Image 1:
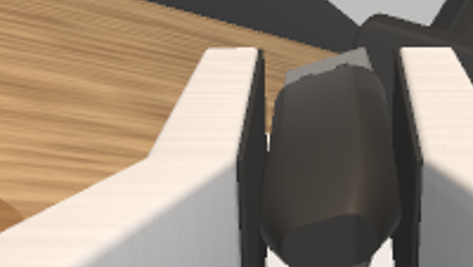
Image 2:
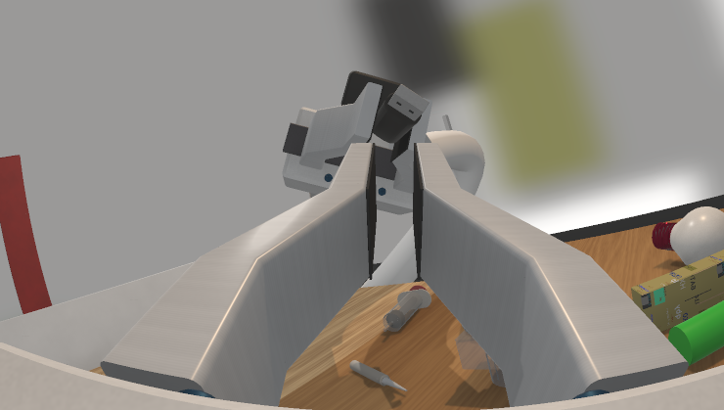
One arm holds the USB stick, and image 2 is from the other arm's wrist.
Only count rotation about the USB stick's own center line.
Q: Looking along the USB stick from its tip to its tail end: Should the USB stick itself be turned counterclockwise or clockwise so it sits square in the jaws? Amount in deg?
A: Counterclockwise, 18 deg

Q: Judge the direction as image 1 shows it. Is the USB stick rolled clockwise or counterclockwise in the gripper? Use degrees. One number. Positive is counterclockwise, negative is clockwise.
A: 18

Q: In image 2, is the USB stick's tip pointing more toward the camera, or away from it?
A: Toward

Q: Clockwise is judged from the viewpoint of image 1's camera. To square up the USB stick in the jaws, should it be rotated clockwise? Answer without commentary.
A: Yes

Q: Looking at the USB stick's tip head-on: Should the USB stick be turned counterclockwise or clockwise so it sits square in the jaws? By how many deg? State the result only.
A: Counterclockwise, 18 deg
